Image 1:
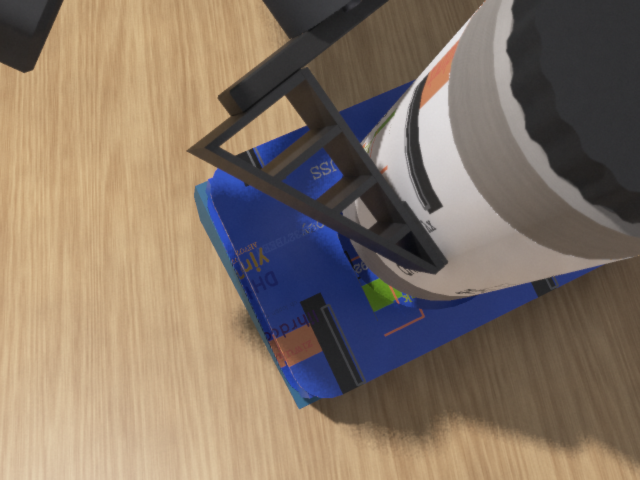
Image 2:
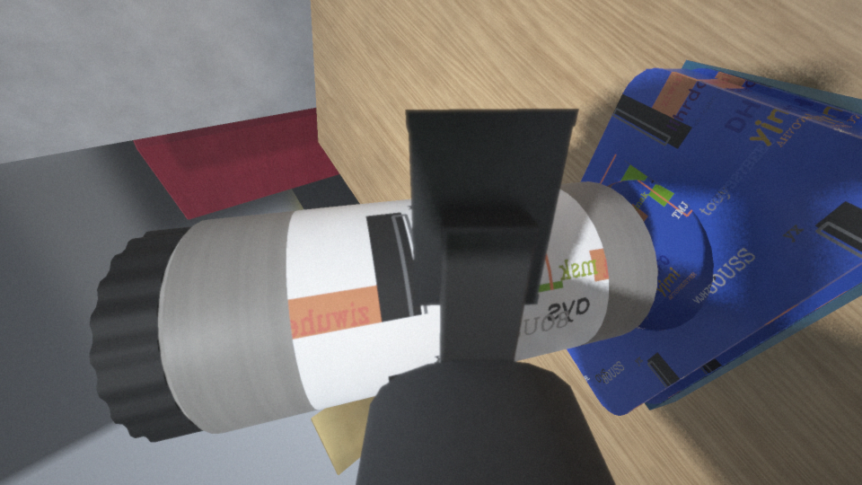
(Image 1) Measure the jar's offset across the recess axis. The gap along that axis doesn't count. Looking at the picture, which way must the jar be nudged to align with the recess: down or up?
Up

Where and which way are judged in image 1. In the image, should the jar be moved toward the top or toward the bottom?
Top

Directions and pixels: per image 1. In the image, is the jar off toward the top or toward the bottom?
Bottom

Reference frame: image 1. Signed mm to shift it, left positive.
-4.6 mm

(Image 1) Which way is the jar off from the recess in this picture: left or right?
left
